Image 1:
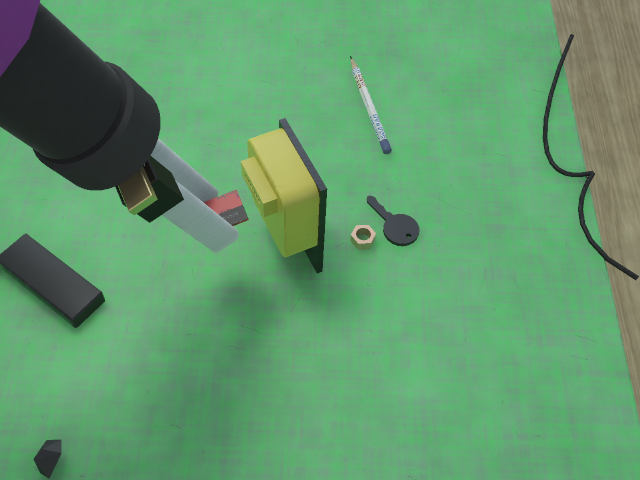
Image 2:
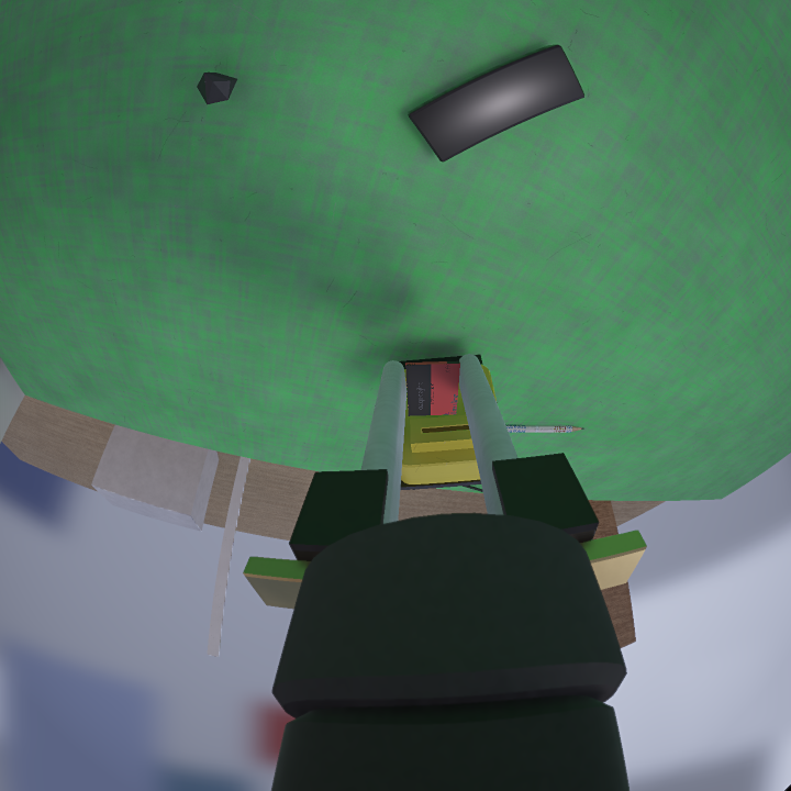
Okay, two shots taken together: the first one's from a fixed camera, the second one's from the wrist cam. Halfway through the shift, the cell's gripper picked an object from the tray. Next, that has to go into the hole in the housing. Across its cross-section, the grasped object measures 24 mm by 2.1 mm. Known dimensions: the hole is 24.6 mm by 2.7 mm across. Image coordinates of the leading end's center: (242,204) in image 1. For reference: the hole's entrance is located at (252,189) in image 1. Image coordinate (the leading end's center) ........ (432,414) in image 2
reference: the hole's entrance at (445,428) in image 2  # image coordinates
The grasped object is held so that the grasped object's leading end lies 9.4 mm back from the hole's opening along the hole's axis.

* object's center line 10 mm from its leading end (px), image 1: (227,210)
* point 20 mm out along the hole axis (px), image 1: (223,199)
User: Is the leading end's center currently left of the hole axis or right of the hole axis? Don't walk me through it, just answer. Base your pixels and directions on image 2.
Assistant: left
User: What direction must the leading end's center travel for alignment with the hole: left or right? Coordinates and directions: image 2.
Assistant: right
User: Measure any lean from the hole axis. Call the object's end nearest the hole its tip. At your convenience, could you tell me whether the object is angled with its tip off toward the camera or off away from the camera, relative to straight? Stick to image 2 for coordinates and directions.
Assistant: Toward
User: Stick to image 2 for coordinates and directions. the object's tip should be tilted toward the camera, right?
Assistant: no
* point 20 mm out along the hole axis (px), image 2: (445,405)
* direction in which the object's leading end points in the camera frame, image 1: [0.92, -0.37, 0.08]
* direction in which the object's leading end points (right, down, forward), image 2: [0.07, 0.74, 0.67]
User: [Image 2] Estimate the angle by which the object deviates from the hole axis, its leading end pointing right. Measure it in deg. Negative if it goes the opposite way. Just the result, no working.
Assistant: -4
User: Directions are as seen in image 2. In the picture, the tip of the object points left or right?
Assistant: left
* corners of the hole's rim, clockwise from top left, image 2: (421,428), (469,424), (469,428), (422,432)
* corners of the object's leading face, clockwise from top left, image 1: (236,189), (248,218), (249,219), (237,191)
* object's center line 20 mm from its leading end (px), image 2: (432,383)
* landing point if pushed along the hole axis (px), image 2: (433,424)
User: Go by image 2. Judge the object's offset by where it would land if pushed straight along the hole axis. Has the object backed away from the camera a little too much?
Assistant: Yes
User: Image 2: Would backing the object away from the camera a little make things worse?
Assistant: Yes
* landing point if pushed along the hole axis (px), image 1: (256,199)
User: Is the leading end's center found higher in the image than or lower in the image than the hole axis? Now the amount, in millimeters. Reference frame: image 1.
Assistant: 7.1 mm lower
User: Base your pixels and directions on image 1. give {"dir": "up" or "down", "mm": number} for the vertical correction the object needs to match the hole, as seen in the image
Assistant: {"dir": "up", "mm": 7.1}
